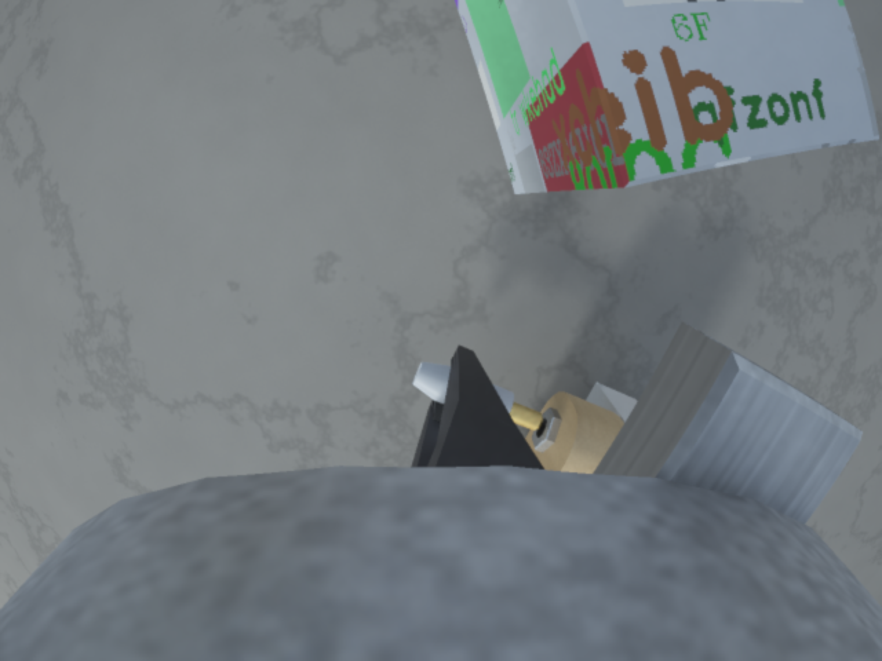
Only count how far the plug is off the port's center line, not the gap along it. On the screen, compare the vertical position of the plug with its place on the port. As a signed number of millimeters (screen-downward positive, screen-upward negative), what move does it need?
+1.3 mm
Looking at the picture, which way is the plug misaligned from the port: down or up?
Up
